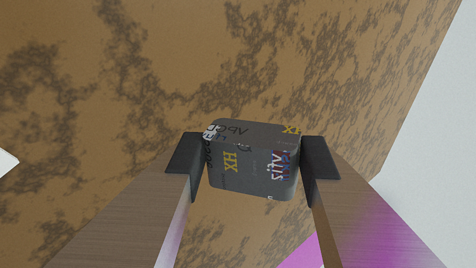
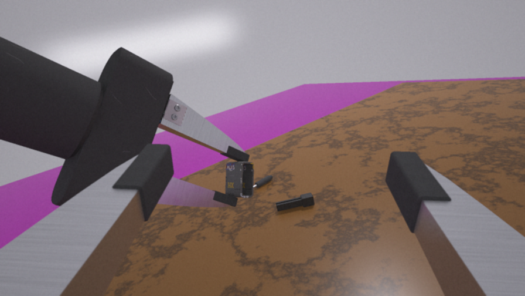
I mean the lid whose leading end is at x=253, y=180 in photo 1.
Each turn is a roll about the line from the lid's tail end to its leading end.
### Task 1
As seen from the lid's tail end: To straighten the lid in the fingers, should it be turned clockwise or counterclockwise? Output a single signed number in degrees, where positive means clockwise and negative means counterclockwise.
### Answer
-16

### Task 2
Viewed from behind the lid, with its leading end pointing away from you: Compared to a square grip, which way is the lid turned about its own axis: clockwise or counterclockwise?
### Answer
clockwise

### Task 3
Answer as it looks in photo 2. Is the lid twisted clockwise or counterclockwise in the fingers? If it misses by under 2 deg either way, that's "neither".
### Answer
counterclockwise

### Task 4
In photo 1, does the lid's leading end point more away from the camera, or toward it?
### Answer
away

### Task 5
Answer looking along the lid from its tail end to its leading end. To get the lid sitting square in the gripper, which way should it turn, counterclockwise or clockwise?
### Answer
counterclockwise

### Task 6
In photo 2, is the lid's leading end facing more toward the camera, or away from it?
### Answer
toward
